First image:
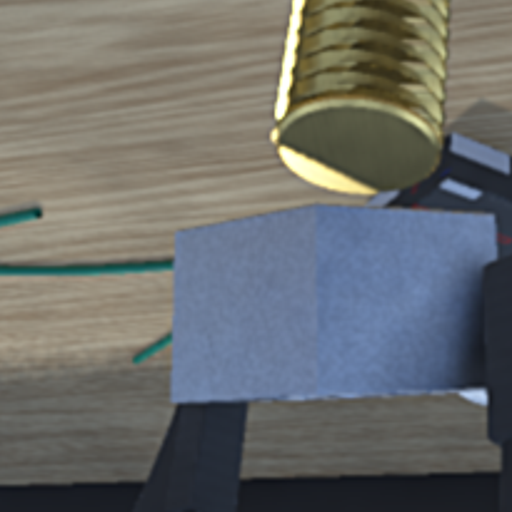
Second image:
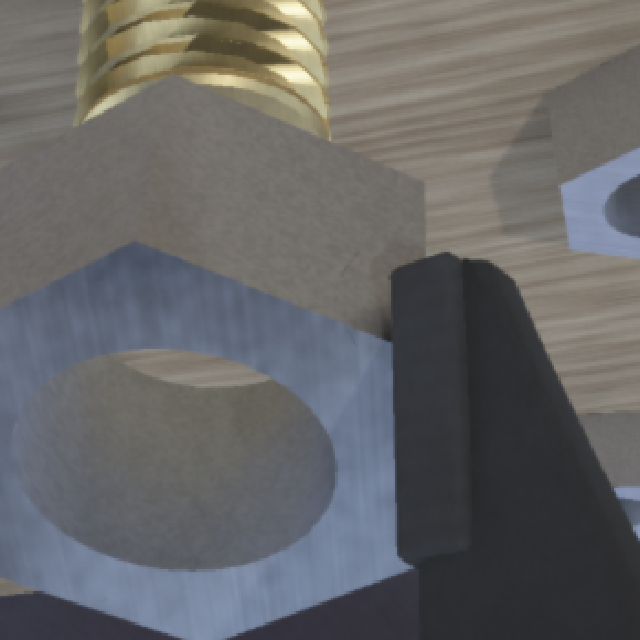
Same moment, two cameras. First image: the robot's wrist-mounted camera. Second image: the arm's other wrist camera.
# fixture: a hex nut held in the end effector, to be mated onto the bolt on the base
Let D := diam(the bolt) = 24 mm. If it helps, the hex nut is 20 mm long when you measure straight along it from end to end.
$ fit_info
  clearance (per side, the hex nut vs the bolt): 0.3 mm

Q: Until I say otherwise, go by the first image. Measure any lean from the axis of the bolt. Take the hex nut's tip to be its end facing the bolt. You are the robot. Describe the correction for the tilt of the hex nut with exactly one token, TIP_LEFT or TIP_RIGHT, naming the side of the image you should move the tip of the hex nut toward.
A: TIP_RIGHT

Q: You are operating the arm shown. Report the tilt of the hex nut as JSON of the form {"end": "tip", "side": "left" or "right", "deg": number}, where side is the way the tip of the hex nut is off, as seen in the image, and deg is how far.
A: {"end": "tip", "side": "left", "deg": 7}

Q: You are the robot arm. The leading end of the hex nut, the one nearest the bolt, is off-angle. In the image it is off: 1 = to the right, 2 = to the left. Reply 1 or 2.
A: 2

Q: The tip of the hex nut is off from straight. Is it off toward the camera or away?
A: toward

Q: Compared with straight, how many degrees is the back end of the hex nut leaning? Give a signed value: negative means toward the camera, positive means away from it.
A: +18°

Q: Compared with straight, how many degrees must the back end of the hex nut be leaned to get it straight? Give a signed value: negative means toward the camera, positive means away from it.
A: -18°
